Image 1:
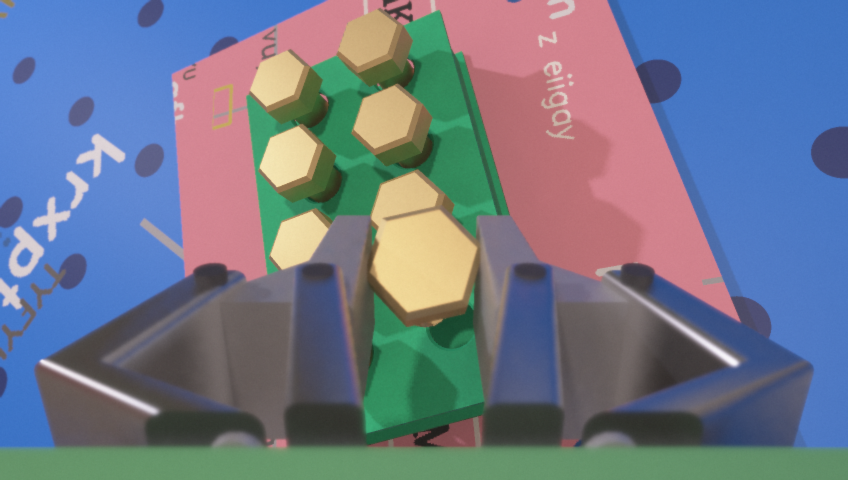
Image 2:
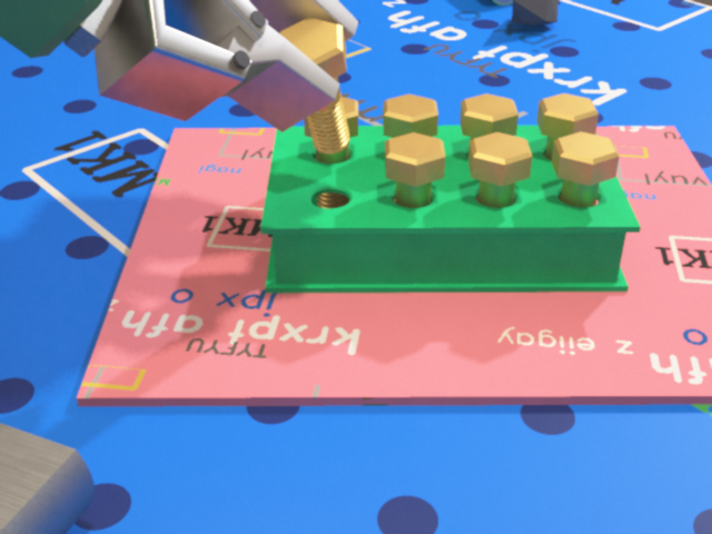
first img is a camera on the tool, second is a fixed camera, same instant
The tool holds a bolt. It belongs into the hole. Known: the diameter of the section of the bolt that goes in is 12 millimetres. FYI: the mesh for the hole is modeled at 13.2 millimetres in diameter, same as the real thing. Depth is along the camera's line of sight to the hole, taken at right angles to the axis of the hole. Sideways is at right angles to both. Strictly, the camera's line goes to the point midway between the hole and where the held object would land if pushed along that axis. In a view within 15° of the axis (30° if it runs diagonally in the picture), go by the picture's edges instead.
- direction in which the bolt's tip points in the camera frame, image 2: [0.13, 0.58, 0.81]
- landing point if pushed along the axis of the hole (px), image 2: (333, 197)
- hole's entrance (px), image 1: (451, 323)
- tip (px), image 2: (331, 141)
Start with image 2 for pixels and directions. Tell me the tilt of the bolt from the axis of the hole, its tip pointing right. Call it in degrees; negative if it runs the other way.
+8
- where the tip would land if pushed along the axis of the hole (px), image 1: (451, 319)
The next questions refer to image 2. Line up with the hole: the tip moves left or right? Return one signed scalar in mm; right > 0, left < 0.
-0.9
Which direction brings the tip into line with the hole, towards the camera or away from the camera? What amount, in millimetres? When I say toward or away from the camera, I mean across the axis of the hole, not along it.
away, 0.3 mm
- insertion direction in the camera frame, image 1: [0.35, 0.30, 0.89]
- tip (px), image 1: (423, 302)
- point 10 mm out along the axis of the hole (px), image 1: (438, 315)
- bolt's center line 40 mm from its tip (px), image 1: (423, 262)
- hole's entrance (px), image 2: (330, 197)
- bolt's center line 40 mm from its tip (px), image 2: (309, 44)
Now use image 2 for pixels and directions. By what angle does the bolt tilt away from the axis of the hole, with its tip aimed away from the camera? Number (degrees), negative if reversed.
+19
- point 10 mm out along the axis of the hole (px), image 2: (329, 170)
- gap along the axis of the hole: 20.6 mm
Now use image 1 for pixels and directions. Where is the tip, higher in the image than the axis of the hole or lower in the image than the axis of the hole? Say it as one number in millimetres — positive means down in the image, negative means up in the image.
-0.8
